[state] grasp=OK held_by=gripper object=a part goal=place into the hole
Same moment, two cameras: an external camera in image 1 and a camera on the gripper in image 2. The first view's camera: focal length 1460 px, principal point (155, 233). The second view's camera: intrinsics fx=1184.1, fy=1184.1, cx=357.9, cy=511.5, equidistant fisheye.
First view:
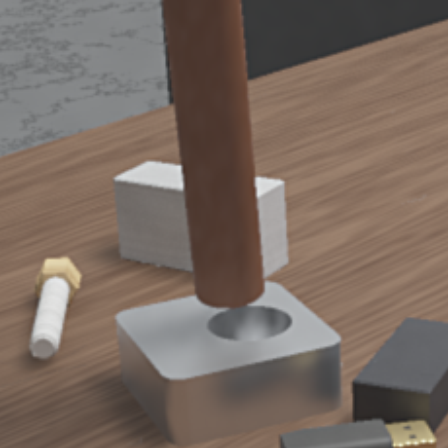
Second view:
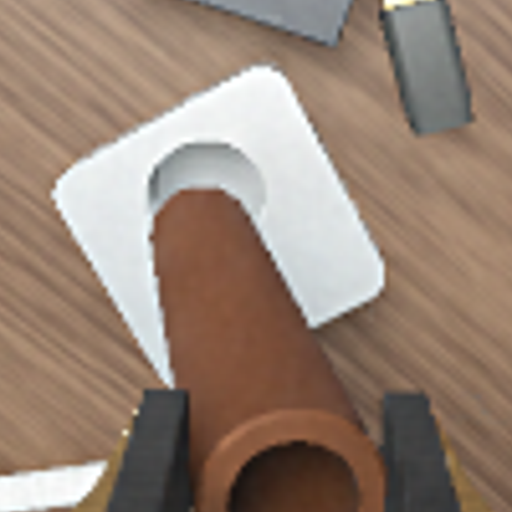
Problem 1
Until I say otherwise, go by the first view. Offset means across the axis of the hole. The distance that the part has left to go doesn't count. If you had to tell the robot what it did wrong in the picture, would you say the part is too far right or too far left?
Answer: I'd say it's too far left.
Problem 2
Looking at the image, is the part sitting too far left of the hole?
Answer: Yes
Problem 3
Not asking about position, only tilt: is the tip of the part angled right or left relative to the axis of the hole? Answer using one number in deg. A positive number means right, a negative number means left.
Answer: 1
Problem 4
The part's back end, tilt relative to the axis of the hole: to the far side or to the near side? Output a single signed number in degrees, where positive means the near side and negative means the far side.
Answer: 9
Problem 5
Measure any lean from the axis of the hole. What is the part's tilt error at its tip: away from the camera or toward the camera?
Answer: The tip is off by 9° away from the camera.
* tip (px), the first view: (230, 290)
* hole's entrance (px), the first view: (249, 322)
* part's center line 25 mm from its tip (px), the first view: (222, 216)
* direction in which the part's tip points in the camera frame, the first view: [0.11, 0.87, 0.48]
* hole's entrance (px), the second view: (206, 200)
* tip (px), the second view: (201, 236)
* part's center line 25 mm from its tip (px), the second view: (212, 268)
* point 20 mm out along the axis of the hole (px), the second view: (198, 221)
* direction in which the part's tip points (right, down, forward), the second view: [-0.20, -0.44, 0.87]
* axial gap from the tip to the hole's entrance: 10.7 mm
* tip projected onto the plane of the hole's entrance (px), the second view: (205, 225)
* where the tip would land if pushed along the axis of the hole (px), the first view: (232, 322)
